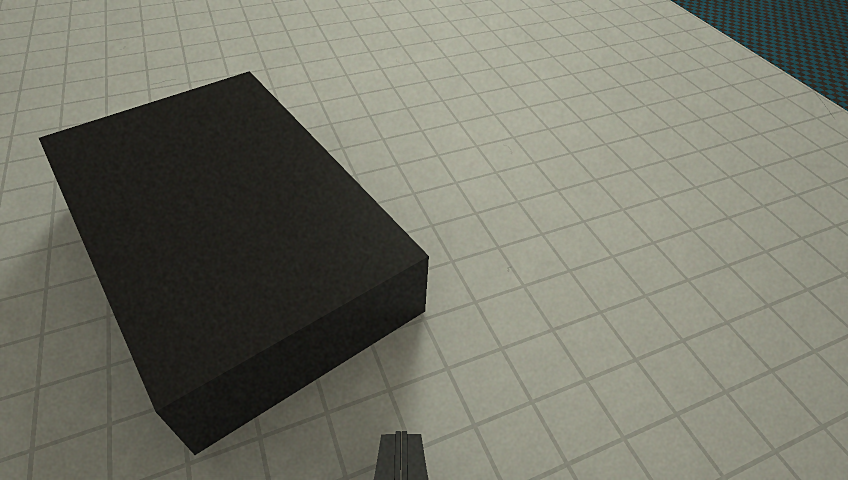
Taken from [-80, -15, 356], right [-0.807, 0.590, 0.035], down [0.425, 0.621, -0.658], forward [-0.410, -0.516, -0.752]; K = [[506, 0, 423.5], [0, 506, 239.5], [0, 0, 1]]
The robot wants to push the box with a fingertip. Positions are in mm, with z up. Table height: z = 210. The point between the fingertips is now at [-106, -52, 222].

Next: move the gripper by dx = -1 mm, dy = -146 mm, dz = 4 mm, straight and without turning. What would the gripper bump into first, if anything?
The box

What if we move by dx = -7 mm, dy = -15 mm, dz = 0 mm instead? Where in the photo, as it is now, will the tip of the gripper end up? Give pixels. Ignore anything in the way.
[392, 388]
